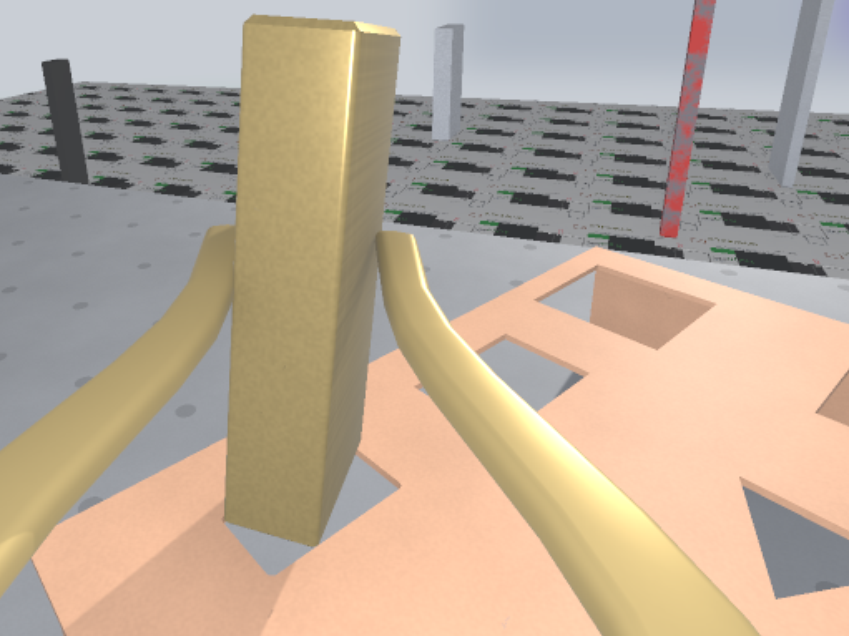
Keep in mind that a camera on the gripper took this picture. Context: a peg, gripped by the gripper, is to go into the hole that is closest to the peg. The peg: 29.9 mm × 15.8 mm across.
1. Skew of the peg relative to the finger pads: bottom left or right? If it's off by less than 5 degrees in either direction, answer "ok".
ok
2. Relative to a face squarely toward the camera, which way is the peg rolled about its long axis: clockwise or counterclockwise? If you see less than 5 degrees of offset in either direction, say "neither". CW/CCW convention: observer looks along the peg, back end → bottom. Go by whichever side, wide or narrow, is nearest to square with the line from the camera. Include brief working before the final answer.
Across its bottom, its midline runs from [263, 470] to [335, 490]
Square to the camera, that would run from [260, 477] to [337, 483]
So it's rolled about 16° clockwise
Answer: clockwise
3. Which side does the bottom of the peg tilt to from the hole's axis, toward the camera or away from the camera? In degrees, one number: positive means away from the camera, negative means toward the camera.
-5
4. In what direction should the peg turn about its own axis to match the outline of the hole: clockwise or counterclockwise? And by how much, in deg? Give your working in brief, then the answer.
Across its bottom, its midline runs from [263, 470] to [335, 490]
Matched to the hole, that would run from [276, 459] to [322, 502]
So it's rolled about 34° counterclockwise
Answer: 34 degrees clockwise
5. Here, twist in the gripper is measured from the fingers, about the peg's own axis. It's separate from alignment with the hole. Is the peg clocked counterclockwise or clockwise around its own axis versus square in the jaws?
clockwise
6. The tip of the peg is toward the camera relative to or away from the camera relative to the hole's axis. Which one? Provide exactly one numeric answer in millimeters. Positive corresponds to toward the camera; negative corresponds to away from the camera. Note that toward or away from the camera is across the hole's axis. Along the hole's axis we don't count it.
1.8
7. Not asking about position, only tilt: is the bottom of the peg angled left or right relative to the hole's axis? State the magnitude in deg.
6 degrees left
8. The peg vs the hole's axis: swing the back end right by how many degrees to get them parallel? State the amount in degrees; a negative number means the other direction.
-6
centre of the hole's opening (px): [313, 501]
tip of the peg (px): [298, 480]
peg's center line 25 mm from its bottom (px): [308, 352]
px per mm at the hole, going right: 5.5
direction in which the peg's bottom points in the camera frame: [-0.07, 0.96, 0.25]
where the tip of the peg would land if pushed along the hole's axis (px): [300, 510]
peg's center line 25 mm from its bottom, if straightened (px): [291, 358]
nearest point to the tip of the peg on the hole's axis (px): [312, 471]
